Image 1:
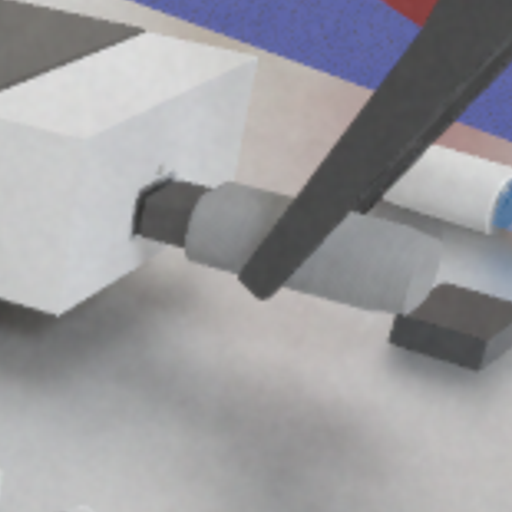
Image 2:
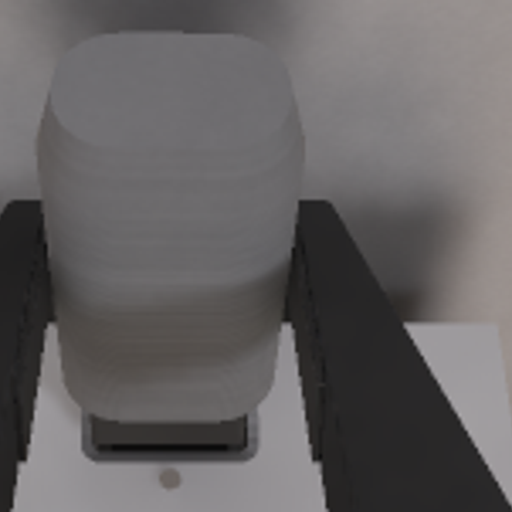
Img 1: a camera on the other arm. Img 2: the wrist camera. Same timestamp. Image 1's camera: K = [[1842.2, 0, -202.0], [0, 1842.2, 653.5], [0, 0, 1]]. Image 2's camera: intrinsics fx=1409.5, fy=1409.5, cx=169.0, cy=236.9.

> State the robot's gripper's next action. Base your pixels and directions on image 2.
It's lined up and straight, so slide it straight in.
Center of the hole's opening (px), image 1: (153, 206)
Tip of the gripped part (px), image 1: (159, 207)
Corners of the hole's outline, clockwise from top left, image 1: (138, 194), (174, 175), (166, 217), (131, 238)
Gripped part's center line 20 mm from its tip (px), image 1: (266, 236)
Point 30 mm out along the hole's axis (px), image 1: (316, 249)
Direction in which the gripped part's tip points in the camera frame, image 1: [-0.82, -0.35, 0.45]
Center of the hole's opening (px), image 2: (170, 416)
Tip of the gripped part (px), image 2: (167, 411)
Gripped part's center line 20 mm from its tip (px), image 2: (169, 301)
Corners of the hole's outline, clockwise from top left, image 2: (94, 381), (245, 381), (248, 452), (91, 452)
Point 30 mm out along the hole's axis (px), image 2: (170, 242)
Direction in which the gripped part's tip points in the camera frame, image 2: [-0.01, 0.56, 0.83]
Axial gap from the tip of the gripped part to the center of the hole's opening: 1 mm
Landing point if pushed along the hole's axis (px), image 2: (167, 416)
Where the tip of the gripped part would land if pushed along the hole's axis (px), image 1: (153, 206)
